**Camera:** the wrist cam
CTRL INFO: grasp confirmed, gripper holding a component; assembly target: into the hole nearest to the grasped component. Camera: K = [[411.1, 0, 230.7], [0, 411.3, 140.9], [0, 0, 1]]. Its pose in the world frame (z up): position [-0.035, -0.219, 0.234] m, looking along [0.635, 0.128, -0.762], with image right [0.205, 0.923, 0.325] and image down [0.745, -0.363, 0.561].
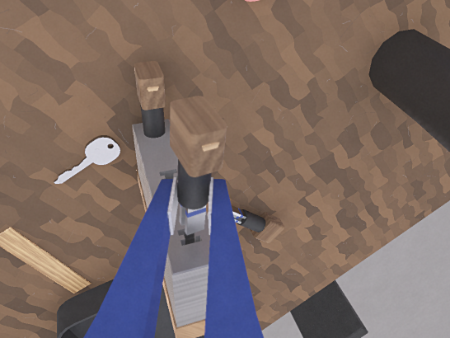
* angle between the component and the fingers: 86 degrees
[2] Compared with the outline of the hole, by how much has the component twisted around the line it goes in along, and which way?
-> Anticlockwise, 10°.
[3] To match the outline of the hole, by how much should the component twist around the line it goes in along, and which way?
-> Clockwise, 10°.
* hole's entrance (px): (189, 235)
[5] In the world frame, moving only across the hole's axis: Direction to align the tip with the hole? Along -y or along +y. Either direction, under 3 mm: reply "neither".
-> neither
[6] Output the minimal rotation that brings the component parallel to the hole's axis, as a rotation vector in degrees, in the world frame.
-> [-1, -4, 3]
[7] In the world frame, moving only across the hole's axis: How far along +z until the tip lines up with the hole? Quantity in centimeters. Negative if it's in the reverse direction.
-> -0.26
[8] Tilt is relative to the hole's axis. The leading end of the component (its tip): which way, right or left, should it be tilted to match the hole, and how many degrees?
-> Right, 4°
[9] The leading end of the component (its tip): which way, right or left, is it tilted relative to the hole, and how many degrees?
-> Left, 4°
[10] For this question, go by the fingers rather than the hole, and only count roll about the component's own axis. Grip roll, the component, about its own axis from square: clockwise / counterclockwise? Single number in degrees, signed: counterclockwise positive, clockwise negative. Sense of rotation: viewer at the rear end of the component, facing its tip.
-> 28
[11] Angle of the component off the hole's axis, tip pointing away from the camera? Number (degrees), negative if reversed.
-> 3
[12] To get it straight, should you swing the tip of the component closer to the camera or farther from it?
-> closer
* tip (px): (191, 225)
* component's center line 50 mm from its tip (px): (196, 138)
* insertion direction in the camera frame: [-0.03, 0.81, 0.59]
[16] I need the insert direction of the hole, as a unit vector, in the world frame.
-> [0.97, -0.24, 0.00]
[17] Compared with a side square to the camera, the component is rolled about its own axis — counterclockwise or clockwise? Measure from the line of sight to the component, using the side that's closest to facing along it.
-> counterclockwise
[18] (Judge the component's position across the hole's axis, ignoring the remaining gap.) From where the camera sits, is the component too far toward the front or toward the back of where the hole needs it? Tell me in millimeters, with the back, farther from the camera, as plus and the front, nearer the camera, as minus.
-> -2.4 mm
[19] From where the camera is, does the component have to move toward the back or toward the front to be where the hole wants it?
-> back
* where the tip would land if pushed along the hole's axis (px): (192, 239)
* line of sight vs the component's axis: 40 degrees
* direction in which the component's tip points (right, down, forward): [-0.10, 0.78, 0.62]
